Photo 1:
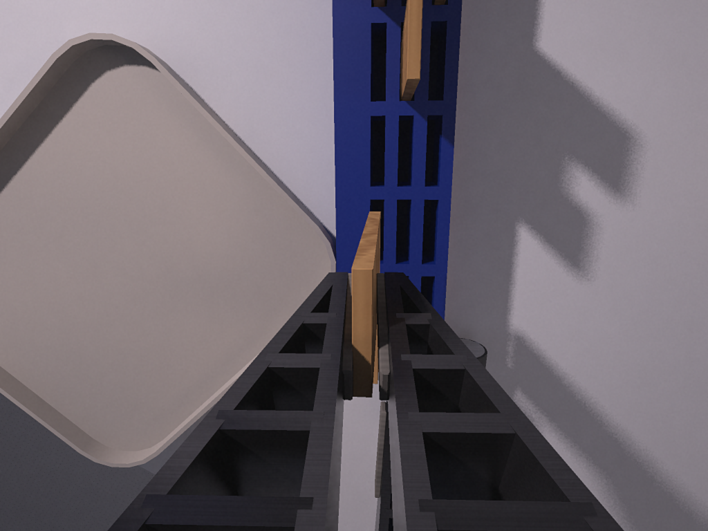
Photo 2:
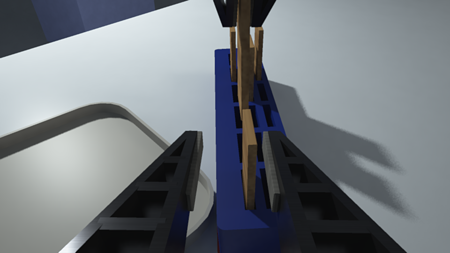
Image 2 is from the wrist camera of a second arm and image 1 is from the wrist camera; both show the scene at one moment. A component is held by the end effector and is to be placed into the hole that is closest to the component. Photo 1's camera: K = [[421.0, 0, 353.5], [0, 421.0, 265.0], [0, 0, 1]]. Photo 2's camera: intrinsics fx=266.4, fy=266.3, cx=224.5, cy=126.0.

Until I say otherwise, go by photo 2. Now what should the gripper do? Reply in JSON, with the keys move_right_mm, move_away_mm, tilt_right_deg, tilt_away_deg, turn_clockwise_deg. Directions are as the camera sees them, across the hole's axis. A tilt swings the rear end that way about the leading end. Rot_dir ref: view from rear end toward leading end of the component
{"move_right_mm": 0.0, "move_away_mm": -0.4, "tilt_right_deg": 0, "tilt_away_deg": 0, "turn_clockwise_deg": 0}
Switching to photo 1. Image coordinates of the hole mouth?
(376, 232)
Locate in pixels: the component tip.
(374, 247)
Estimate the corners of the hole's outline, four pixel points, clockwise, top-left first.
(370, 199), (384, 199), (383, 263), (369, 263)
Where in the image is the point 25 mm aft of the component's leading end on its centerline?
(372, 265)
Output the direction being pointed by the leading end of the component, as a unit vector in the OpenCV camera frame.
[0.08, -0.26, 0.96]
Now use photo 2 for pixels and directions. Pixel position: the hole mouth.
(242, 147)
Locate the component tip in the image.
(242, 107)
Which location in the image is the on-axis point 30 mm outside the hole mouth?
(242, 110)
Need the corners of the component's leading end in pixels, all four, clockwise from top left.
(237, 95), (244, 95), (248, 120), (241, 120)
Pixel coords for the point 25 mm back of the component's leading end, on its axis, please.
(242, 68)
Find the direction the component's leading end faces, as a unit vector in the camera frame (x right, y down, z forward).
[0.04, 0.78, 0.63]
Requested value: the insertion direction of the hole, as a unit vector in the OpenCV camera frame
[0.04, 0.78, 0.63]
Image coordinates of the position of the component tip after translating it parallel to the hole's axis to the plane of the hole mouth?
(242, 146)
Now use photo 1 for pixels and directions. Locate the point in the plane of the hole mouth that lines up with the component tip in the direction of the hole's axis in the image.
(376, 231)
